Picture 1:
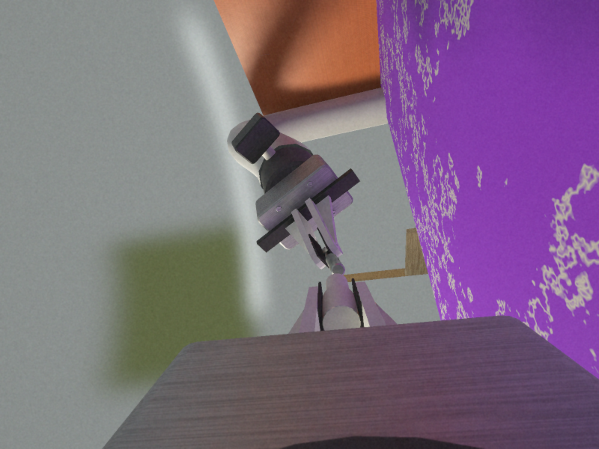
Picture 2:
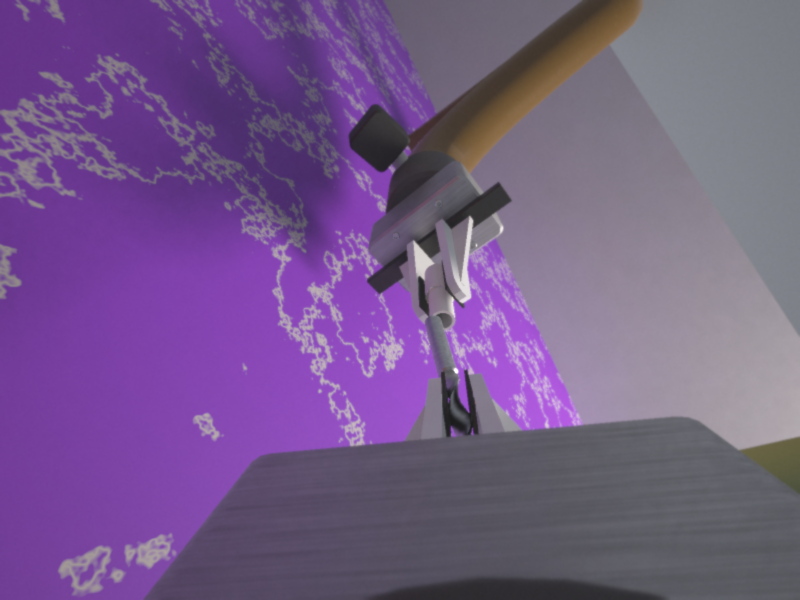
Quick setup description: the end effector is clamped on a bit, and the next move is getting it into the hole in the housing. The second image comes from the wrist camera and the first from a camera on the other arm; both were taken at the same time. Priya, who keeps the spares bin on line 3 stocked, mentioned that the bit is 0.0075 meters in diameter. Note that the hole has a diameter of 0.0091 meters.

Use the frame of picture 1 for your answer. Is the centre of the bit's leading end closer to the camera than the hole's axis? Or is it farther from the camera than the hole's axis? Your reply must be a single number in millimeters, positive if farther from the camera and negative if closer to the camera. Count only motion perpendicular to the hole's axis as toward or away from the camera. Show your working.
Picture 1: leading end at [338, 270], hole at [336, 284]
Picture 2: leading end at [432, 321], hole at [442, 320]
Let g be the gap along the axis, d the offset away from picture 1's camera, and s the offset to the right in picture 1
s ≈ 1.8 mm
In picture 1 it looks 6.9 mm out along the axis: 0.36 g - 0.93 d + 0.01 s = 6.9
In picture 2 it looks -0.4 mm out along the axis: 0.61 g + 0.68 d + 0.41 s = -0.4
Solving: g = 4.5 mm, d = -5.7 mm
So: -5.7
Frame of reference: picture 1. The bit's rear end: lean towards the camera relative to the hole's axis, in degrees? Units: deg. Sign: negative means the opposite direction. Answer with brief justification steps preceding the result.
Leading end at [338, 270]
50 mm back along its center line: [328, 254]
If it were straight, that would be at [334, 247]
The difference has a component of 6.2 px farther from the camera
At about 1.4 px/mm, that's 6.2 / 1.4 = 4.4 mm
Its rear end leans asin(4.4 / 50) = 5° that way, so its leading end points closer to the camera
So: -5
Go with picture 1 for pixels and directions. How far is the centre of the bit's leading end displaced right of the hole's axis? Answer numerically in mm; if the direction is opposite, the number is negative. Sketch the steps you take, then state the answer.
Leading end at [338, 270], hole at [336, 284]
Gap along the axis ≈ 4.6 mm
Pushed straight in, it lands at [338, 273]
Its miss has a component of 3.5 px right
Scale that way ≈ 1.94 px/mm
Offset = 3.5 / 1.94 = 1.8 mm
So: +1.8
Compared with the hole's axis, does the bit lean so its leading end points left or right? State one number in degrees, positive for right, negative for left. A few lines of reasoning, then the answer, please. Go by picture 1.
Leading end at [338, 270]
50 mm back along its center line: [328, 254]
If it were straight, that would be at [334, 247]
The difference has a component of 6.9 px left
At about 1.44 px/mm, that's 6.9 / 1.44 = 4.8 mm
Its rear end leans asin(4.8 / 50) = 6° that way, so its leading end points right
So: +6
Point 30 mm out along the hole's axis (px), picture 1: [334, 266]
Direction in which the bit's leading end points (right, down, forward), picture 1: [0.01, 0.05, -1.00]
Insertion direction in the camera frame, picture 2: [0.01, -0.55, 0.84]
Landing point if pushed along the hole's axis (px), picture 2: [432, 315]
